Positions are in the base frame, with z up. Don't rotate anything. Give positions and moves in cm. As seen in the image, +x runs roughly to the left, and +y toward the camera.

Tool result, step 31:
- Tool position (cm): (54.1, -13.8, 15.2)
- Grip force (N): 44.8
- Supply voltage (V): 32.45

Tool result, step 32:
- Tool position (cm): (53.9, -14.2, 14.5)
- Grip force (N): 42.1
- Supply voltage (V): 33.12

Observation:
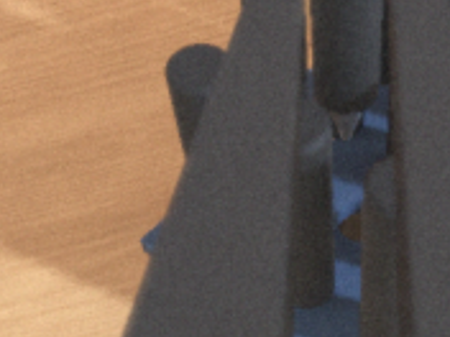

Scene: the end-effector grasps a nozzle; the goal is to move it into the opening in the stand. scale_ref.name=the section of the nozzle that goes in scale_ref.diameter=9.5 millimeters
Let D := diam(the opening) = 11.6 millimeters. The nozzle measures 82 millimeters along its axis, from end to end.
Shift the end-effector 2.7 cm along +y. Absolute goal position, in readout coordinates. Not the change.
(53.9, -11.5, 14.5)
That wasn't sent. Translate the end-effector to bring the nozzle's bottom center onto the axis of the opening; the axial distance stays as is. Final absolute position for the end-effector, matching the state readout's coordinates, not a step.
(53.5, -14.1, 14.5)
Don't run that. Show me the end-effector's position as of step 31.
(54.1, -13.8, 15.2)
